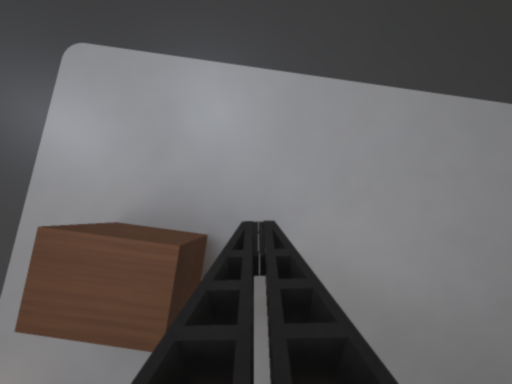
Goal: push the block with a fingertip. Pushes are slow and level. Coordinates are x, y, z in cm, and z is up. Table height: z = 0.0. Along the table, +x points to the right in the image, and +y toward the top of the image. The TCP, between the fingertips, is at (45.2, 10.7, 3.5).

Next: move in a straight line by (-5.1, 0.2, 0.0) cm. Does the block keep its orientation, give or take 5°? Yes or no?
Yes

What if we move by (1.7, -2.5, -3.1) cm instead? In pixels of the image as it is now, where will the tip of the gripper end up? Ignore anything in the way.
(287, 271)

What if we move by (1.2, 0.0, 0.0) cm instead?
(285, 231)

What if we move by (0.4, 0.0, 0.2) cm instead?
(267, 231)

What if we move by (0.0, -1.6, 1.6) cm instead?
(258, 278)

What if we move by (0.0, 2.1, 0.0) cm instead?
(258, 185)

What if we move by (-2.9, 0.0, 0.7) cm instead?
(189, 232)

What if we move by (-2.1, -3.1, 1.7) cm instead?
(198, 323)
